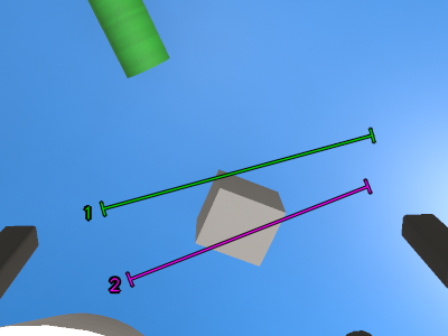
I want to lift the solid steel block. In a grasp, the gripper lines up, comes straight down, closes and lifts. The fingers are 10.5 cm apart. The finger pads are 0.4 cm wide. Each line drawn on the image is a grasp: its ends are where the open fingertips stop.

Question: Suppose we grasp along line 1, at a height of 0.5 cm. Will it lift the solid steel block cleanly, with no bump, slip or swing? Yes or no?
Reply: No
